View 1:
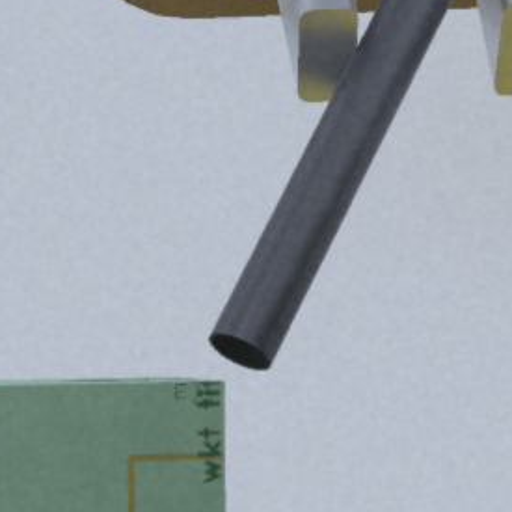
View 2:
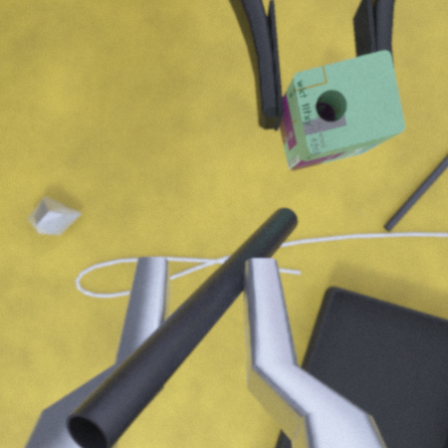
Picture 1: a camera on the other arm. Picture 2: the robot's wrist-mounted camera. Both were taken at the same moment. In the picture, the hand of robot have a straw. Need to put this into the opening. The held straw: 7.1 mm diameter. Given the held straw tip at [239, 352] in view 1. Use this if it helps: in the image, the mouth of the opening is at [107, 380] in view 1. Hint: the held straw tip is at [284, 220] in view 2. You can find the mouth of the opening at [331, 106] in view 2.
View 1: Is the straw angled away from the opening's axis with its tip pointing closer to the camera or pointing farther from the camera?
Closer
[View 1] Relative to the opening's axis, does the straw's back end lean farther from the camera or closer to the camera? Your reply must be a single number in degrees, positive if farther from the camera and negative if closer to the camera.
23
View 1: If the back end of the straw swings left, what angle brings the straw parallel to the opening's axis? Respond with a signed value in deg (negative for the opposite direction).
26
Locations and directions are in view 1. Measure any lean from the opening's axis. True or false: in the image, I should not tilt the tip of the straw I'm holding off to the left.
True
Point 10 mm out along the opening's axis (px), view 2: [341, 95]
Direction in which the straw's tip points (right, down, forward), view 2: [0.44, -0.45, 0.78]
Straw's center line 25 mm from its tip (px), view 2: [250, 257]
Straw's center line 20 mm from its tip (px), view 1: [318, 196]
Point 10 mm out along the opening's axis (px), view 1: [105, 265]
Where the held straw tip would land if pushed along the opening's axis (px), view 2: [283, 220]
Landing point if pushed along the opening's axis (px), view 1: [239, 372]
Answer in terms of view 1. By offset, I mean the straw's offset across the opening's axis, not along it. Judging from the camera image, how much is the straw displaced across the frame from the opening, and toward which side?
12.6 mm toward the right
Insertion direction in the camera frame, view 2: [0.02, -0.11, 0.99]
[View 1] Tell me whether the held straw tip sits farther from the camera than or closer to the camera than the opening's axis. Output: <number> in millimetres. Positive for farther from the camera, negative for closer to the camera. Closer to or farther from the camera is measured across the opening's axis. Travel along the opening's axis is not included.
29.7
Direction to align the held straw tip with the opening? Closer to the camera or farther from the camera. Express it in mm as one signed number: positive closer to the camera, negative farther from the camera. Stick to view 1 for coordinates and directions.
29.7
